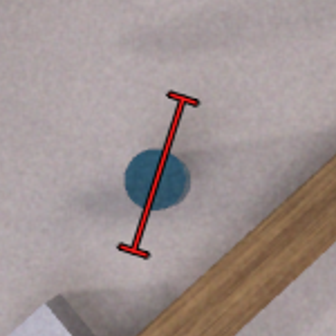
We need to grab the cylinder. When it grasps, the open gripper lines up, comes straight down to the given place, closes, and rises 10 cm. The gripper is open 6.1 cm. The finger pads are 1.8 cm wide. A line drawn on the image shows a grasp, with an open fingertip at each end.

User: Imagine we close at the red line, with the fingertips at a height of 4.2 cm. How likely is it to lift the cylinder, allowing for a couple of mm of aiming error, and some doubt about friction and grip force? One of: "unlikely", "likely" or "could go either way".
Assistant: likely
